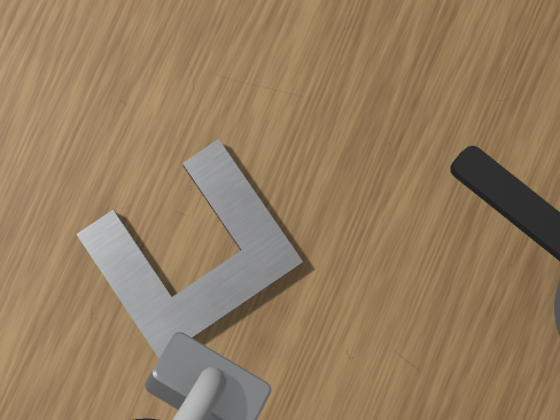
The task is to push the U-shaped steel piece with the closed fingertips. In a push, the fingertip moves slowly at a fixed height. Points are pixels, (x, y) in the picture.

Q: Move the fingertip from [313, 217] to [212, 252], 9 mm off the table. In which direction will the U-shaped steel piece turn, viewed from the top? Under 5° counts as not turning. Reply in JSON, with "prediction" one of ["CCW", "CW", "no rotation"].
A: {"prediction": "no rotation"}
